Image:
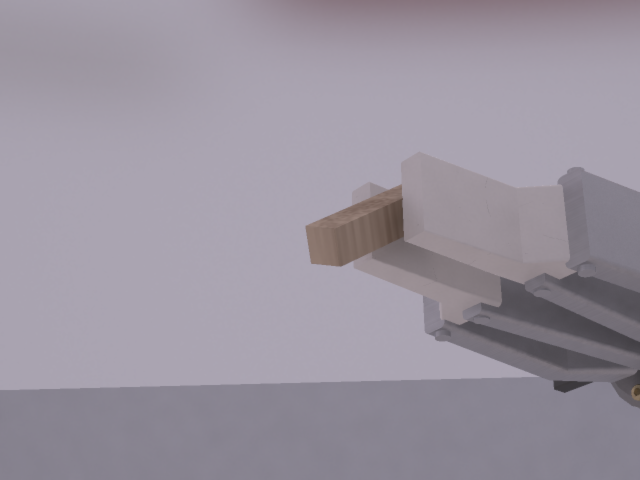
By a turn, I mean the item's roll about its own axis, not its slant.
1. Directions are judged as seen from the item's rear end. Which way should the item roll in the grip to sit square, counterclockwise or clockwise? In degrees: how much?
25.8 degrees clockwise
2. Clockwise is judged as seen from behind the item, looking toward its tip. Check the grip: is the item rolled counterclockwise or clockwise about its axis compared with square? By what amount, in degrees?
25.8 degrees counterclockwise
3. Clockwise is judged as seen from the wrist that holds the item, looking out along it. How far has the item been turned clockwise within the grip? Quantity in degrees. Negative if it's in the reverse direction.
-25.8
